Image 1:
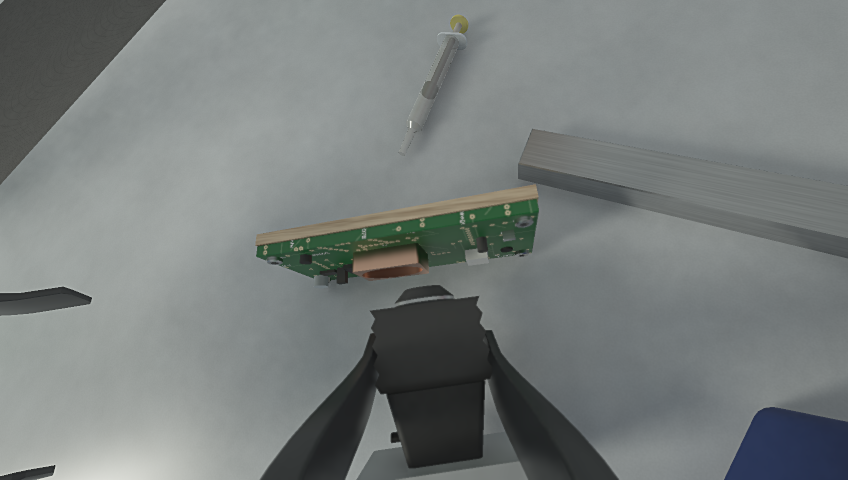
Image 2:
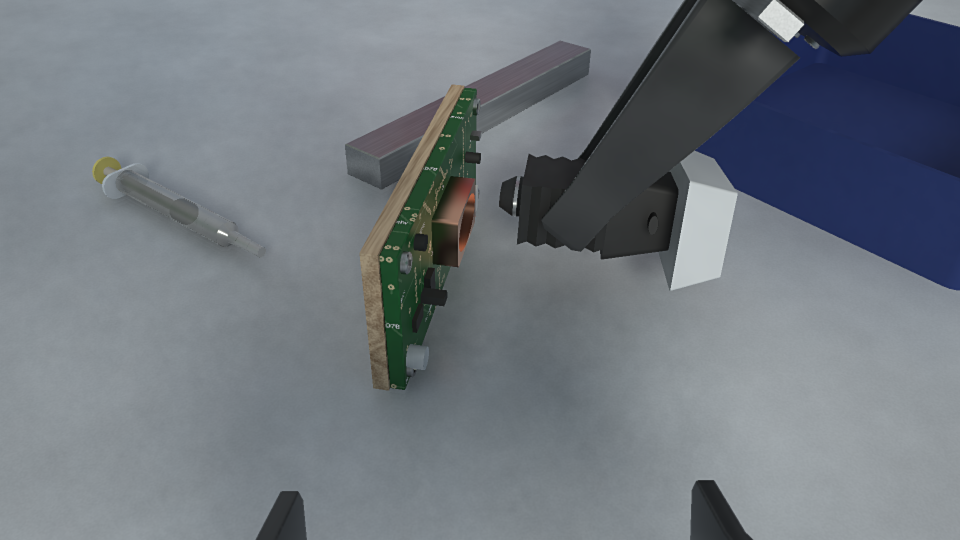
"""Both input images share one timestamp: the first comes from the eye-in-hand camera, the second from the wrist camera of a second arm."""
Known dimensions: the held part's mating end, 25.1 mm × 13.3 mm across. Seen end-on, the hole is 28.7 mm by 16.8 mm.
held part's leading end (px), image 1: (422, 288)
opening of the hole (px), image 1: (392, 272)
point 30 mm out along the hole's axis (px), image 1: (394, 341)
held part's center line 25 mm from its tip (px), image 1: (430, 349)
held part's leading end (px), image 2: (501, 194)
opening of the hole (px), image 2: (467, 221)
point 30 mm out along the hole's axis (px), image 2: (550, 231)
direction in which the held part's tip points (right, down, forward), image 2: [-0.99, -0.10, 0.08]
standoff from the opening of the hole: 9.7 mm
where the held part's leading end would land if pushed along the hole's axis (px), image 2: (475, 191)
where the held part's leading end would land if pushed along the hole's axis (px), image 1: (421, 266)

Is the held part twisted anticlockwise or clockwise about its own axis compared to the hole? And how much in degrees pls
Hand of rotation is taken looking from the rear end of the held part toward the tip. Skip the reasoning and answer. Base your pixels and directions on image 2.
14° clockwise

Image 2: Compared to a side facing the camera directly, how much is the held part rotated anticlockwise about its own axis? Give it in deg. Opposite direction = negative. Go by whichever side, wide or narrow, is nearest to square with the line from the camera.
18

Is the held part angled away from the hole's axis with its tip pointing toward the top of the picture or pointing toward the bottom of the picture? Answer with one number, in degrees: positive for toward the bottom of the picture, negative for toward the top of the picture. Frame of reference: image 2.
1

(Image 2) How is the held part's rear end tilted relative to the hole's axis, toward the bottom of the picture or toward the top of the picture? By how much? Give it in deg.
1° up

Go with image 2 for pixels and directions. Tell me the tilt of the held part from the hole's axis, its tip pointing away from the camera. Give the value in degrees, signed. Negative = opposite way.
-4

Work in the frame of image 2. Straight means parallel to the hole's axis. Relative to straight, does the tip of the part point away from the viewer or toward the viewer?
toward

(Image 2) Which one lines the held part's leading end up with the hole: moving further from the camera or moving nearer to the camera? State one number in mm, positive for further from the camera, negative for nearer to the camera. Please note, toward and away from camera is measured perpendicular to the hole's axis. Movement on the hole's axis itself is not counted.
-10.7

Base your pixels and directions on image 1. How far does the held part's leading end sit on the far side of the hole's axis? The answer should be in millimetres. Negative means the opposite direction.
-8.1
